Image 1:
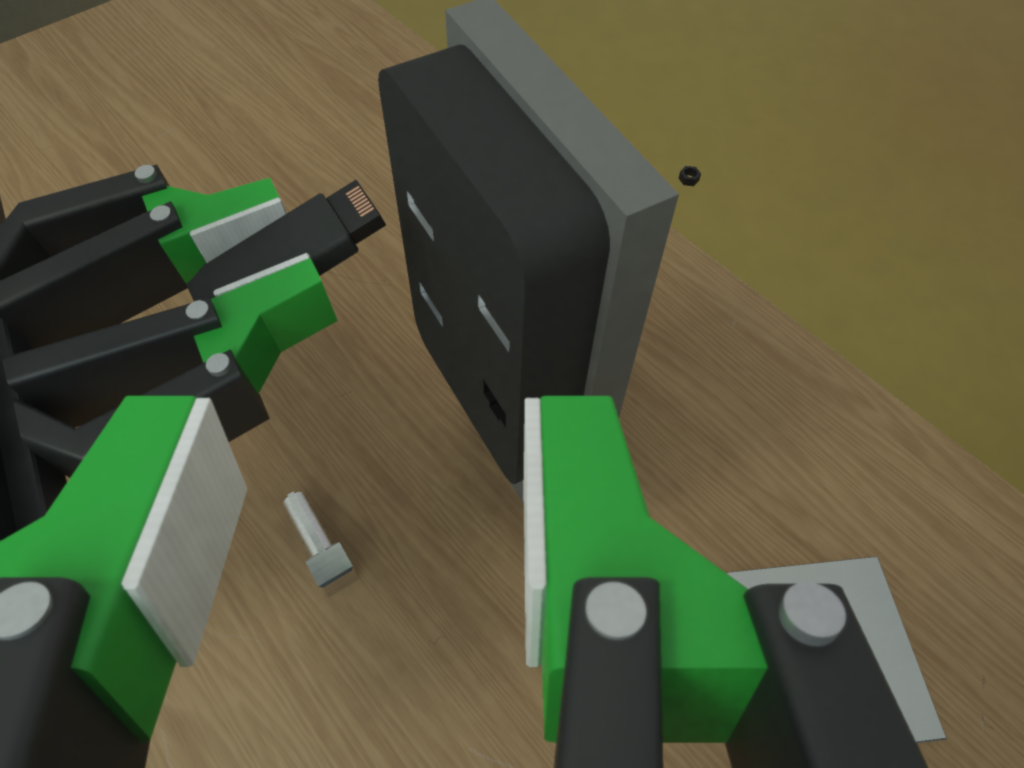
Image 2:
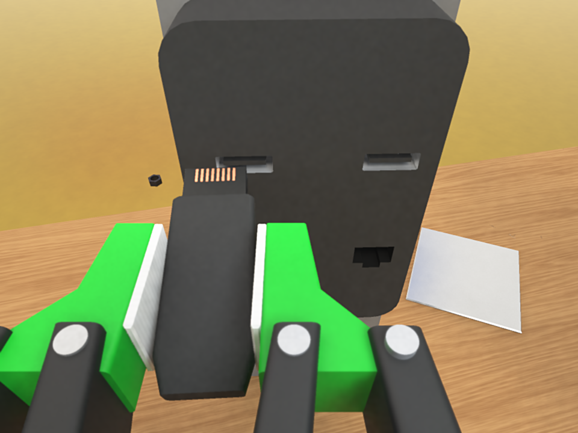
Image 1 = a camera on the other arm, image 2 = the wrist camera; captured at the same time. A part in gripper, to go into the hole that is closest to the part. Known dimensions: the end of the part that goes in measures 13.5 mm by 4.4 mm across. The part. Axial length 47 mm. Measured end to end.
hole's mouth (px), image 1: (420, 215)
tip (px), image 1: (371, 202)
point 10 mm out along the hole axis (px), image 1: (382, 230)
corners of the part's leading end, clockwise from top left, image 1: (356, 178), (380, 214), (386, 225), (363, 190)
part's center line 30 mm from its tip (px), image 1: (263, 269)
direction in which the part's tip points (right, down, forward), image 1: [0.84, -0.54, 0.06]
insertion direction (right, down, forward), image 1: [0.87, -0.41, 0.27]
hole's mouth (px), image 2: (244, 164)
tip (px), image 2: (217, 173)
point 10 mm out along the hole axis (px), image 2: (242, 189)
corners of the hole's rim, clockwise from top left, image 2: (215, 156), (272, 155), (272, 172), (217, 173)
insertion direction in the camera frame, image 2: [-0.03, -0.67, 0.75]
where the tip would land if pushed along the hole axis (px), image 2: (221, 149)
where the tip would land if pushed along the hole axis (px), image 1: (408, 188)
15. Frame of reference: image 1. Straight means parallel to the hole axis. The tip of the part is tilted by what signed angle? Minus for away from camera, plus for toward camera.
+10°
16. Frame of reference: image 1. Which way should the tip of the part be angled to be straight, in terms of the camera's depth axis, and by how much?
Away from the camera, 10°
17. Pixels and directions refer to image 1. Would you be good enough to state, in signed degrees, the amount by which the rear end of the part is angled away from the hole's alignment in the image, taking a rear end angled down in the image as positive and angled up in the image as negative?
+11°
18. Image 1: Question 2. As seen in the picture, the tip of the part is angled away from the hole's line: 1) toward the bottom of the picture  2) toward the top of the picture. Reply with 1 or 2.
2
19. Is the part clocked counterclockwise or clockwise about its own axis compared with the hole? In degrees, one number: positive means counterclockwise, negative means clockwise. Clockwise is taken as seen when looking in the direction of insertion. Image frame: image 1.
0
